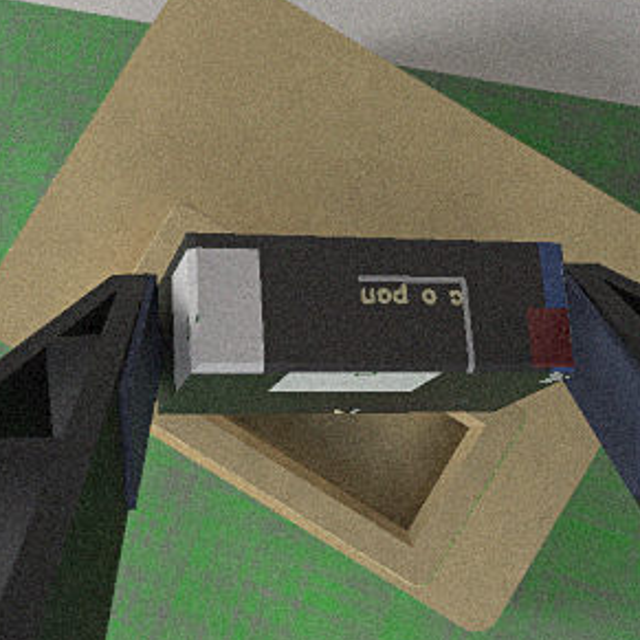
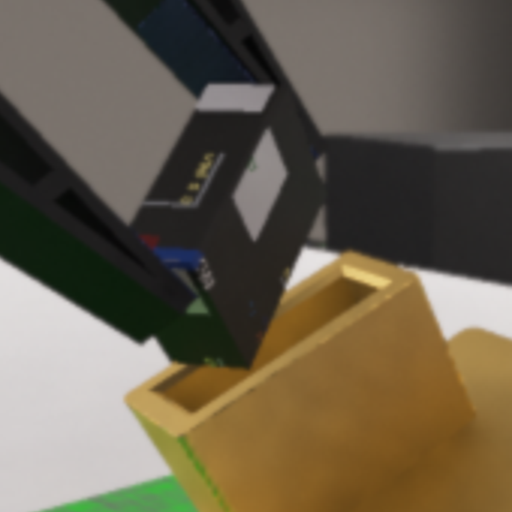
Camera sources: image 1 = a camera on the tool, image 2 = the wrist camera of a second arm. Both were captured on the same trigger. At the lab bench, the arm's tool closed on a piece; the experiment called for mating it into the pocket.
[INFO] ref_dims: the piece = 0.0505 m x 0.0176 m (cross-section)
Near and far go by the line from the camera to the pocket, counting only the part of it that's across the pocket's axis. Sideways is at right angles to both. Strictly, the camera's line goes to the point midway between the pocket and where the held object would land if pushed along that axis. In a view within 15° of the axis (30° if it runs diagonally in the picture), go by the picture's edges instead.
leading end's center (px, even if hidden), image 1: (325, 355)
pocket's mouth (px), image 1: (299, 393)
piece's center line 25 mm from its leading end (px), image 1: (379, 309)
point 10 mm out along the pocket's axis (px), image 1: (301, 396)
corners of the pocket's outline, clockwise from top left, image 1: (192, 256), (471, 428), (408, 532), (128, 359)
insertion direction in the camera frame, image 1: [-0.01, 0.06, 1.00]
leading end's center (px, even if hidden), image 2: (253, 277)
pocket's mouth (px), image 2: (271, 335)
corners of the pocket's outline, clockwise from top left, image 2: (157, 387), (340, 268), (382, 283), (192, 410)
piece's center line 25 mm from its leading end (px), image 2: (208, 182)
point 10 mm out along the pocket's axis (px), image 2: (250, 296)
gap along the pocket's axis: 16 mm
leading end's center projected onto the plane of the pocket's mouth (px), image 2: (287, 341)
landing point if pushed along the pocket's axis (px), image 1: (321, 354)

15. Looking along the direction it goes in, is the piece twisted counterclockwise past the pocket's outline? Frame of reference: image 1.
Yes.

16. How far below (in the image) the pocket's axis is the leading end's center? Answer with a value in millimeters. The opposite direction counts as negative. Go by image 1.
-6

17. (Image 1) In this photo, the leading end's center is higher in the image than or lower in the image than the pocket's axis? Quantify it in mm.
higher, 6 mm

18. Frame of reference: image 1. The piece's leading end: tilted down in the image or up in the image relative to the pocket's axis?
down

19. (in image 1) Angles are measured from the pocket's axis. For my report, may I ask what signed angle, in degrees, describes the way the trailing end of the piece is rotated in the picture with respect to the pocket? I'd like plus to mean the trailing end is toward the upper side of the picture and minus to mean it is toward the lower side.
+14°

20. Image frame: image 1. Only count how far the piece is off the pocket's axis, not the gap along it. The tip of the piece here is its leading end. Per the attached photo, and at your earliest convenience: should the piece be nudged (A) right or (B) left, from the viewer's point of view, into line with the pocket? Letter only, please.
B

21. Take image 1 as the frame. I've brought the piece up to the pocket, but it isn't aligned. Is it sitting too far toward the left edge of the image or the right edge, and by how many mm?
The right edge, 3 mm

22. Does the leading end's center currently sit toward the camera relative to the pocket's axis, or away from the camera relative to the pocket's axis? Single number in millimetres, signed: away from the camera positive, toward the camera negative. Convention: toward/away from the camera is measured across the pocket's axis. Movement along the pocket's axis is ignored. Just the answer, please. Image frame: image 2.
-7

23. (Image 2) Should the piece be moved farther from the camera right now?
Yes

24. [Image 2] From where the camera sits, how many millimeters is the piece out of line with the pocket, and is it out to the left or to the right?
3 mm, to the right

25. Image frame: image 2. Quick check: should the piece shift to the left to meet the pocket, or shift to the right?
It should shift to the left.
